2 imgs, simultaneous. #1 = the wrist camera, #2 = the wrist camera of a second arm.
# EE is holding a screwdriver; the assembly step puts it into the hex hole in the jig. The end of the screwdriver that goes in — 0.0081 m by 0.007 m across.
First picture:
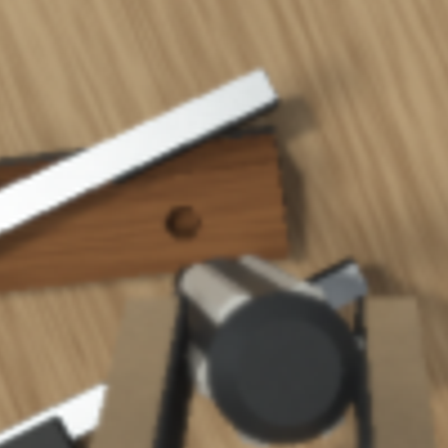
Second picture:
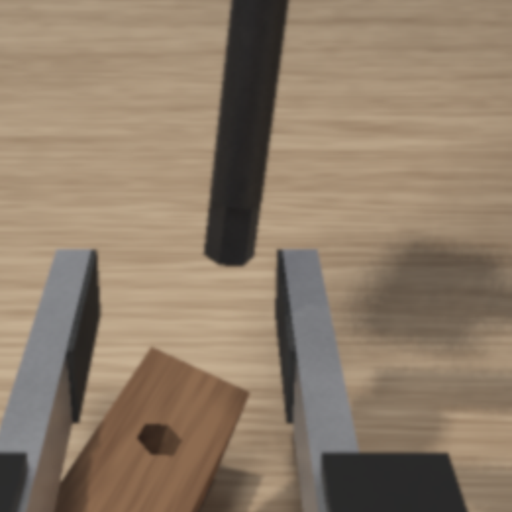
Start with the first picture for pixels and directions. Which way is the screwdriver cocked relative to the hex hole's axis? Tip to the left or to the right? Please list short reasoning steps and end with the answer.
Tip at (192,283)
50 mm back along its center line: (221,310)
If it were straight, that would be at (185,386)
The difference has a component of 30.1 px to the right
At about 6.27 px/mm, that's 30.1 / 6.27 = 4.8 mm
Its rear end leans asin(4.8 / 50) = 6° that way, so its tip points to the left
So: left
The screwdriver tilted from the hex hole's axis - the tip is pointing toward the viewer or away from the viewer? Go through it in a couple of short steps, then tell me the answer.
Tip at (192,283)
50 mm back along its center line: (221,310)
If it were straight, that would be at (185,386)
The difference has a component of 74.5 px toward the viewer
At about 5.8 px/mm, that's 74.5 / 5.8 = 12.8 mm
Its rear end leans asin(12.8 / 50) = 15° that way, so its tip points away from the viewer
So: away
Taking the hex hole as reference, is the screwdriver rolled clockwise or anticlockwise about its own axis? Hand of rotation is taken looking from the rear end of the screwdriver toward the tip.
clockwise
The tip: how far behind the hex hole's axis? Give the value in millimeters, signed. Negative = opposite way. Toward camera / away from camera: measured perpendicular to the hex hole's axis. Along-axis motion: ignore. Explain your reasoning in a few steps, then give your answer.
The first picture: tip at (192,283), hex hole at (183,223)
The second picture: tip at (228,258), hex hole at (159,439)
Let g be the gap along the axis, d the offset away from the first picture's camera, and s the offset to the right in the first picture
s ≈ 2.9 mm
In the first picture it looks 11.3 mm out along the axis: 0.3 g + 0.95 d - 0.01 s = 11.3
In the second picture it looks 30.1 mm out along the axis: 0.7 g - 0.24 d + 0.67 s = 30.1
Solving: g = 40.0 mm, d = -0.7 mm
So: -0.7
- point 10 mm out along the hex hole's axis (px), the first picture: (181,237)
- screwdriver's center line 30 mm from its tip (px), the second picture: (251,69)
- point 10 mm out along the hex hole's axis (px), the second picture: (173,400)
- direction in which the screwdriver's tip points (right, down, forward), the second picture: [-0.11, 0.90, 0.43]
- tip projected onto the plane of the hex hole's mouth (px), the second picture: (165,429)
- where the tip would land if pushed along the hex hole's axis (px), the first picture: (196,221)
